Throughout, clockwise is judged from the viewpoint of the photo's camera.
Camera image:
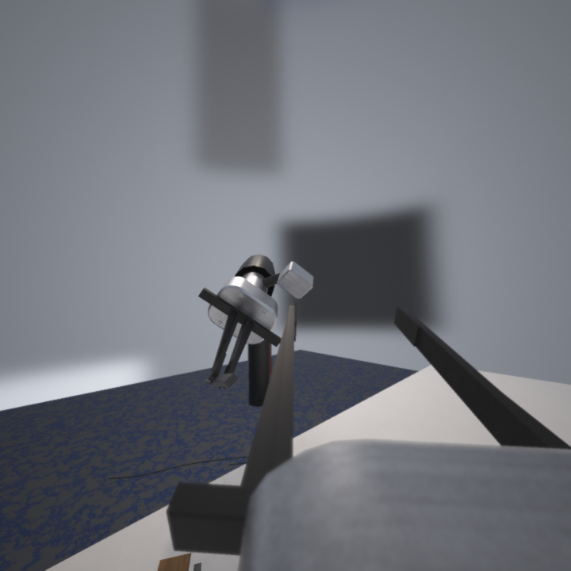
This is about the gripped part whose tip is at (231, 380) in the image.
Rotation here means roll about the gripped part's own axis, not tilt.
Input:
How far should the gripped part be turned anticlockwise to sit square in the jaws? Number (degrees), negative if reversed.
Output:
19
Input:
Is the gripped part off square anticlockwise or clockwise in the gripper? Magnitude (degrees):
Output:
19° clockwise
